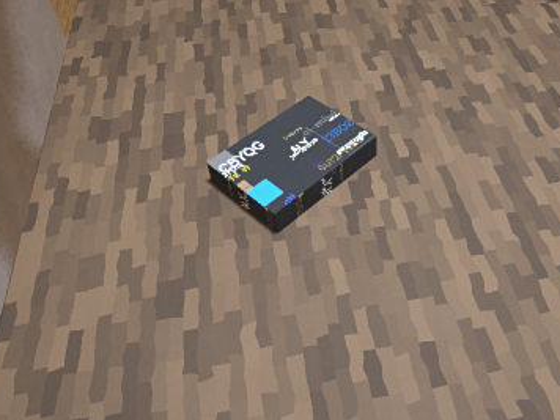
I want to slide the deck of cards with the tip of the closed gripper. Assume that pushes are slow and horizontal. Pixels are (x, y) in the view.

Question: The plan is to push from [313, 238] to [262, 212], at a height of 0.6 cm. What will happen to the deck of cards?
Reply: It slides, and turns clockwise by about 30° (seen from above).
